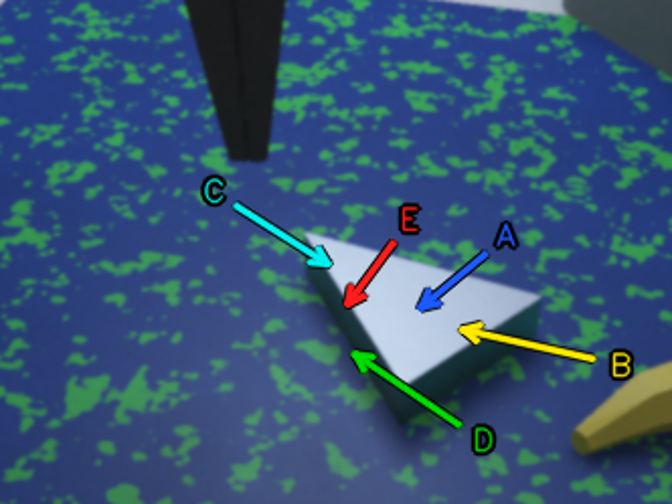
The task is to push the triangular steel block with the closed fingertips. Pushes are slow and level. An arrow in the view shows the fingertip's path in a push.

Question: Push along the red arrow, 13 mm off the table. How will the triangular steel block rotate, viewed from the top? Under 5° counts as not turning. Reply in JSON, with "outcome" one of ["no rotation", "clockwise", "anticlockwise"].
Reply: {"outcome": "anticlockwise"}
